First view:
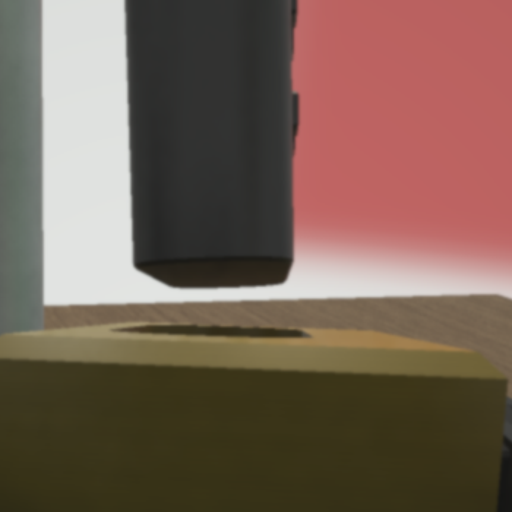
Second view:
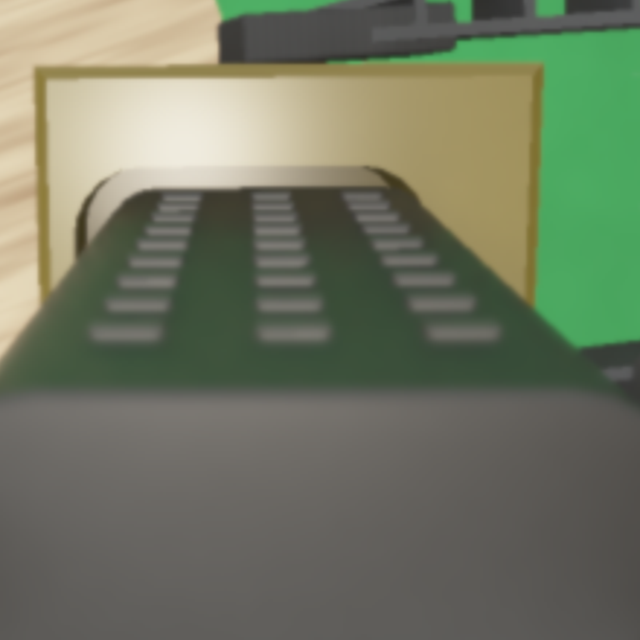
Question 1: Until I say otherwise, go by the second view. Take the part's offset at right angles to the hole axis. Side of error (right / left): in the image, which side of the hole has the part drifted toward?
Right
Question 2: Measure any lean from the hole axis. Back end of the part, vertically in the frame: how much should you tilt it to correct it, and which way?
4°, up
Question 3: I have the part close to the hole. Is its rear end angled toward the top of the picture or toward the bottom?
Bottom
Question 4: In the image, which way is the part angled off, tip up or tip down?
Tip up
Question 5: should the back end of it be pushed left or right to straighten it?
right
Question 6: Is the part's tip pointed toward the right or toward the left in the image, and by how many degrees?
Toward the right, 2°
